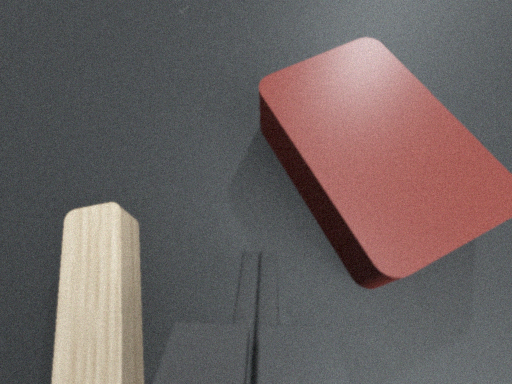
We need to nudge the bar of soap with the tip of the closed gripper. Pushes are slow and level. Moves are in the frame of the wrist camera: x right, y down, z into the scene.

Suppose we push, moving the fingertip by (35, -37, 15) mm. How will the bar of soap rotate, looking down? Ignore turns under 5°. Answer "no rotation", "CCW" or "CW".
no rotation
